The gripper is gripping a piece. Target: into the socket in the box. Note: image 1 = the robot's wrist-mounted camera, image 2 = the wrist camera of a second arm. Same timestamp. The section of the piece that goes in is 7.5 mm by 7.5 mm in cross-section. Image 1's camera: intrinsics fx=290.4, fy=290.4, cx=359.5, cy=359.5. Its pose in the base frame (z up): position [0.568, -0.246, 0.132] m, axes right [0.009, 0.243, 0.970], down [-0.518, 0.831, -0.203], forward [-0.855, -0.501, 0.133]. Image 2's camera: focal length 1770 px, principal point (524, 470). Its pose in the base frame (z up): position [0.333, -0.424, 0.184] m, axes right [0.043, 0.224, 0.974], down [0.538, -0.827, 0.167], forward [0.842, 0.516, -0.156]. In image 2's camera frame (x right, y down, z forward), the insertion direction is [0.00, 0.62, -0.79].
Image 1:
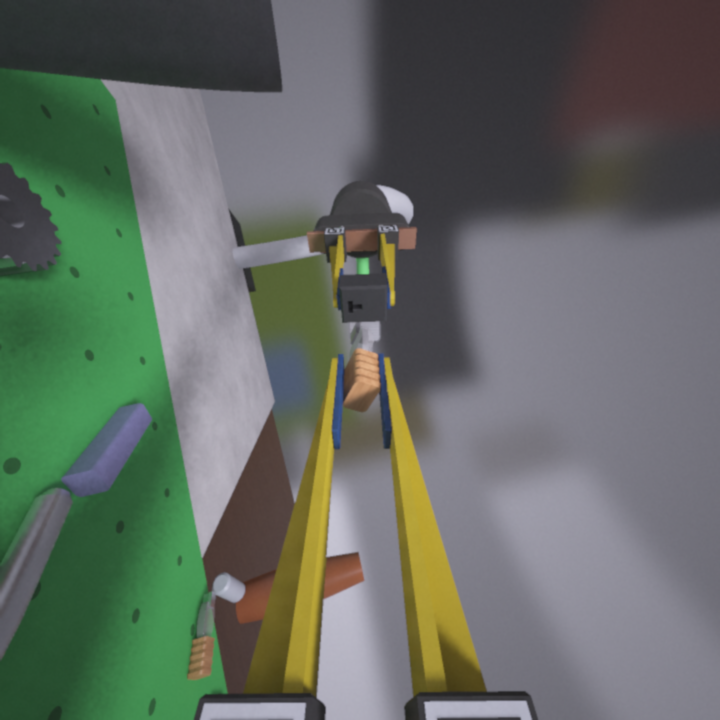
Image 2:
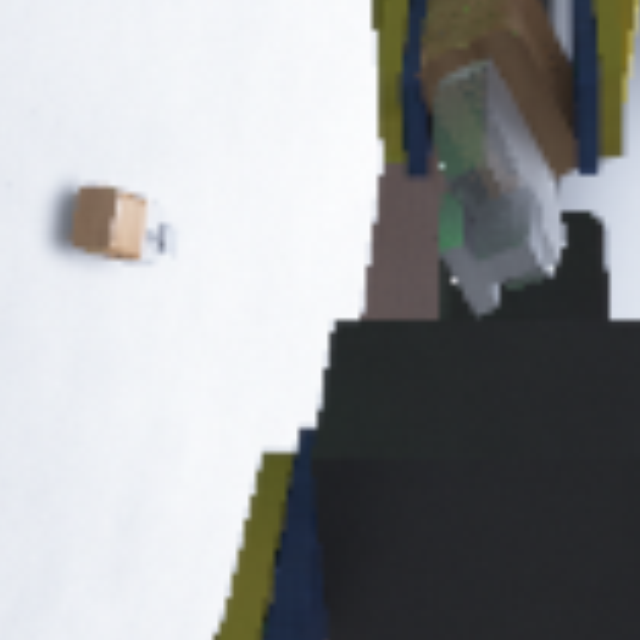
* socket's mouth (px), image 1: (354, 307)
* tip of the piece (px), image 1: (360, 329)
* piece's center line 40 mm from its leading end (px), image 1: (360, 384)
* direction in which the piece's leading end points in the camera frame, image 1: [-0.01, -0.63, 0.77]
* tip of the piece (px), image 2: (496, 269)
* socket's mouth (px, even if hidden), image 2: (454, 431)
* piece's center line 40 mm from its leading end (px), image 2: (501, 65)
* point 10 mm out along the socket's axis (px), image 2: (458, 356)
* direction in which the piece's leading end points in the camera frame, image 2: [0.00, 0.62, -0.79]
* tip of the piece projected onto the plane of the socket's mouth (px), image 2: (492, 430)
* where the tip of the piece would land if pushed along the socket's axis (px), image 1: (359, 307)
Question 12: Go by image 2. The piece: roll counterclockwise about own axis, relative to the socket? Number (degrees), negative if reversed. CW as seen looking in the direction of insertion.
-25
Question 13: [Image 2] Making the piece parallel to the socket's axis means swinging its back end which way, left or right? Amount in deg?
0°
